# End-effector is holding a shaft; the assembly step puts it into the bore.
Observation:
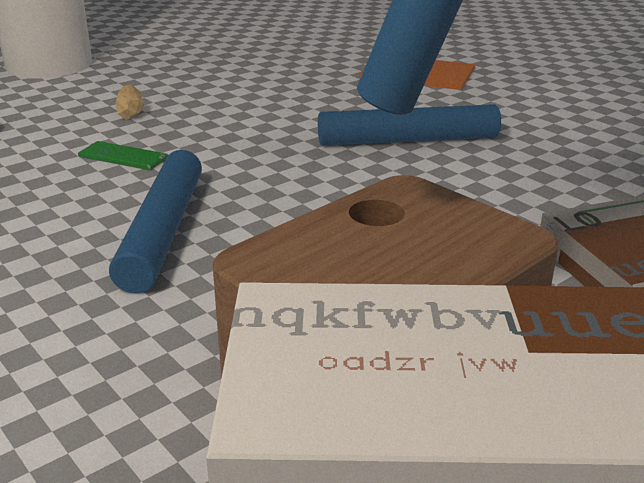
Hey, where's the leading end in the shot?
x=383, y=100
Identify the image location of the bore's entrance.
x=376, y=212
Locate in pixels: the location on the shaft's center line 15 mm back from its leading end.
x=403, y=55
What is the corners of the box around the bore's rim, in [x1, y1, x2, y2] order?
[348, 199, 404, 226]
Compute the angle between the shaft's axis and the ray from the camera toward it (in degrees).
70.8
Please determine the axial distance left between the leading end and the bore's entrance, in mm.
39.9
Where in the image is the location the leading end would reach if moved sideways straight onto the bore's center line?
x=381, y=96
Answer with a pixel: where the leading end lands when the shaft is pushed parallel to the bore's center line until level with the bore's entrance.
x=378, y=217
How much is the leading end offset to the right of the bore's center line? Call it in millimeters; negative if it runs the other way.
0.7
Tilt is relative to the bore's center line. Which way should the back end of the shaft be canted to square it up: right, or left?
It should be canted left.
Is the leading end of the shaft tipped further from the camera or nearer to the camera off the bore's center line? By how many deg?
0.4° further
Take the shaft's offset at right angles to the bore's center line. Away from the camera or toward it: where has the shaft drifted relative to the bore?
Toward it
